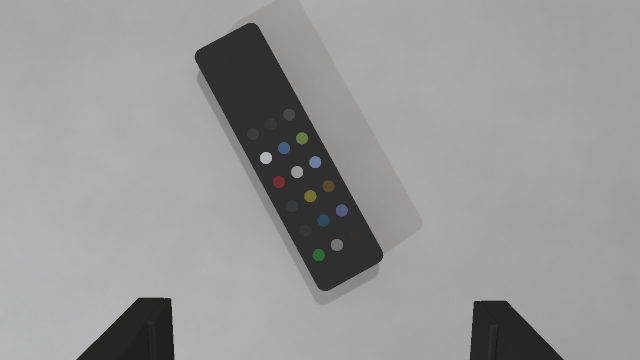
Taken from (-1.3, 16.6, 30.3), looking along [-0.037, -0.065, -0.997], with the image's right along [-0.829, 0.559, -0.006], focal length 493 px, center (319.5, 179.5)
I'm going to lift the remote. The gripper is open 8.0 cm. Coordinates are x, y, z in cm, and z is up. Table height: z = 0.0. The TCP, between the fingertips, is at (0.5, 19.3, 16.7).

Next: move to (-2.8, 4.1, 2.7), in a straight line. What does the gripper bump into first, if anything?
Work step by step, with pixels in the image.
Path of the gripper's tip: (321, 335) to (221, 22)
Height above the table: 16.7 cm to 2.7 cm
Nothing is in the way.
Answer: Nothing
